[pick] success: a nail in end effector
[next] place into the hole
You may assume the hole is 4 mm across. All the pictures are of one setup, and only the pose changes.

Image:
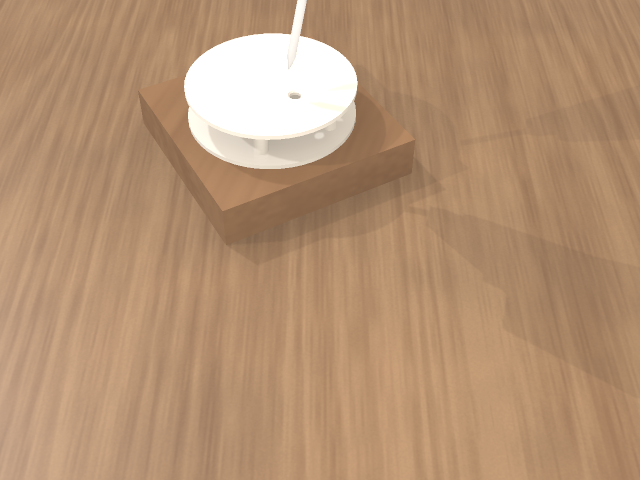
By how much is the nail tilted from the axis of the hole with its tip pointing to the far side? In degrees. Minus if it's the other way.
-14
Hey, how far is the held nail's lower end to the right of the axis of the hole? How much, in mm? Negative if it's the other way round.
-2.0
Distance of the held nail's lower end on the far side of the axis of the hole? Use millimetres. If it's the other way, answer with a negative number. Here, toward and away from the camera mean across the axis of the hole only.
0.9
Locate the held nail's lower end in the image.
(288, 69)
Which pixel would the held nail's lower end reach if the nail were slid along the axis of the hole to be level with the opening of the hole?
(289, 93)

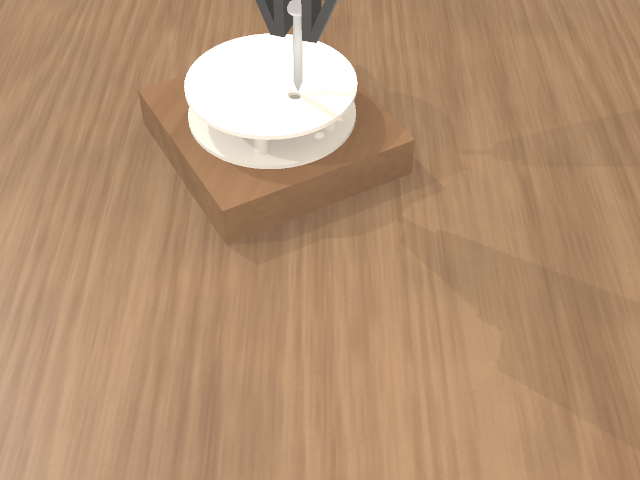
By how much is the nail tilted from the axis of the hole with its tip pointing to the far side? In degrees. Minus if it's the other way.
11
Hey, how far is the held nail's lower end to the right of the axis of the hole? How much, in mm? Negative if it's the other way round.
1.0
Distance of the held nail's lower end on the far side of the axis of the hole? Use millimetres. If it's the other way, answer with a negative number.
0.7
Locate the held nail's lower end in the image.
(297, 90)
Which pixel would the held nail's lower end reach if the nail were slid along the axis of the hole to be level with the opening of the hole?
(298, 93)

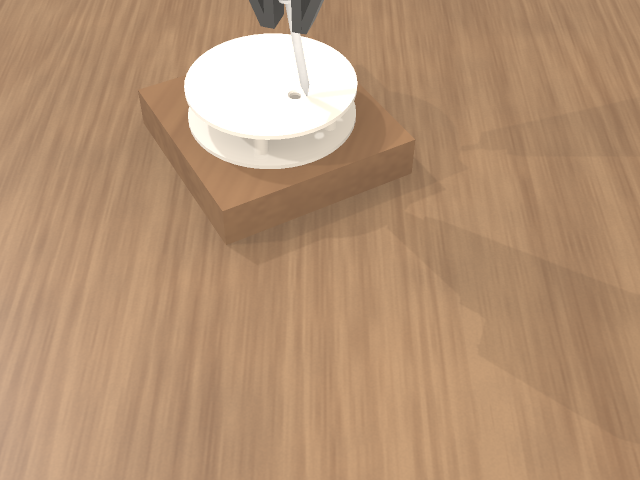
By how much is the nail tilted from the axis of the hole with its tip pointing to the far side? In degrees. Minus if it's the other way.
-4
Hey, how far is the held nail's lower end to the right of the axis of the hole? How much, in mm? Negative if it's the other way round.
4.0
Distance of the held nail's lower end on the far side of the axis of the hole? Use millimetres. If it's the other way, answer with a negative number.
-1.1
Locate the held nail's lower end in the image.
(307, 96)
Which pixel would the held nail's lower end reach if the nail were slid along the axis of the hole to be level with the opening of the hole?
(307, 96)

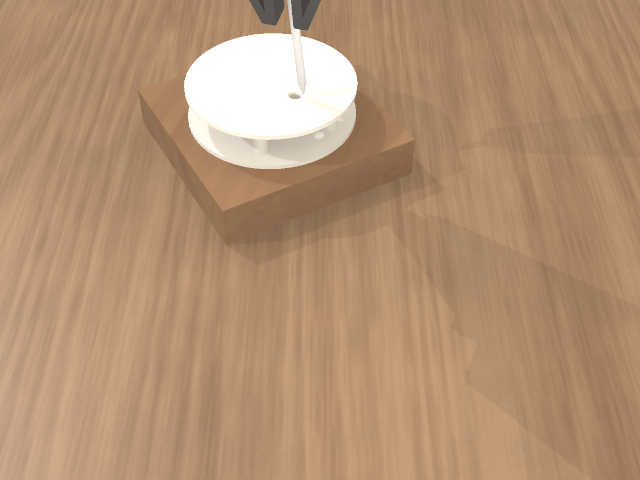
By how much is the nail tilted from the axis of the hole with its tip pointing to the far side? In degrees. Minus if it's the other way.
-8
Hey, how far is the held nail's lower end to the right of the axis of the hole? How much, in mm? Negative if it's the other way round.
2.8
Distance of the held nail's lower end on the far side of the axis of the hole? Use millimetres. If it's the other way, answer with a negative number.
-1.3
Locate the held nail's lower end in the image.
(303, 94)
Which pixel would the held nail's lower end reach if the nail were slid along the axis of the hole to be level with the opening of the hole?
(303, 96)

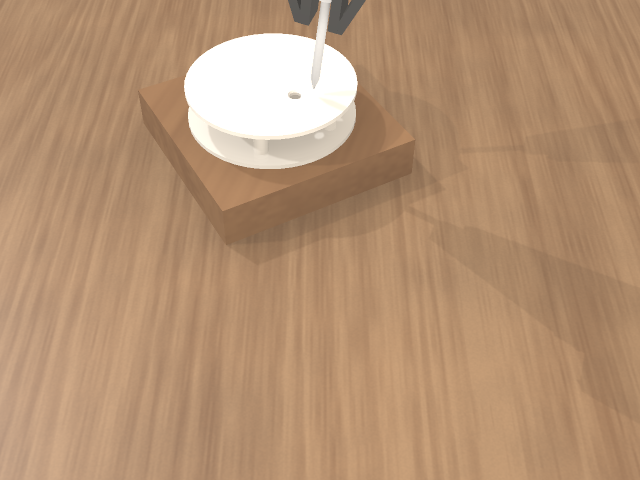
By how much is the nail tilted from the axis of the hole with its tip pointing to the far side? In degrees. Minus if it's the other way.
3
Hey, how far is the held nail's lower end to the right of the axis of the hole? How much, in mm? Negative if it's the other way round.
6.2
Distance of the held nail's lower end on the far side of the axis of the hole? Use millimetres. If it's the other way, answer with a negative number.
-0.3
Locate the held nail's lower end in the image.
(313, 88)
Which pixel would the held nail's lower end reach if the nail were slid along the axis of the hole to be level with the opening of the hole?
(313, 95)

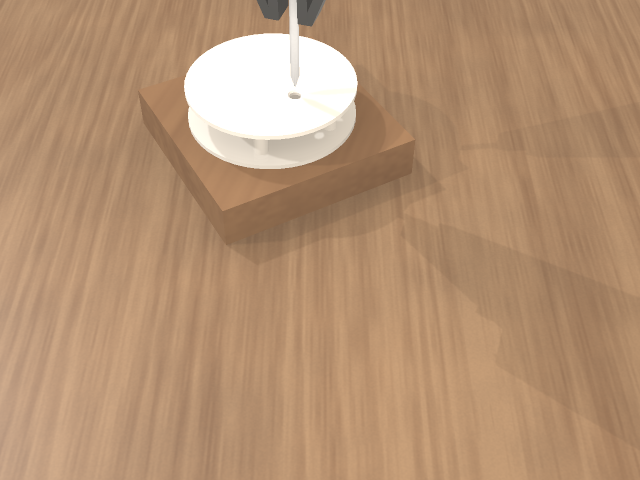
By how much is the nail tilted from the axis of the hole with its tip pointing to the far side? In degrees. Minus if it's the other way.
0
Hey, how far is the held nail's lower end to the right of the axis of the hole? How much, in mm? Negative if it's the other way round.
0.0
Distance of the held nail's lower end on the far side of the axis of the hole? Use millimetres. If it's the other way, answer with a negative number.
0.0
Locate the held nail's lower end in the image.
(295, 86)
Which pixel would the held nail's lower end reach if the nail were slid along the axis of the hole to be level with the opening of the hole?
(295, 94)
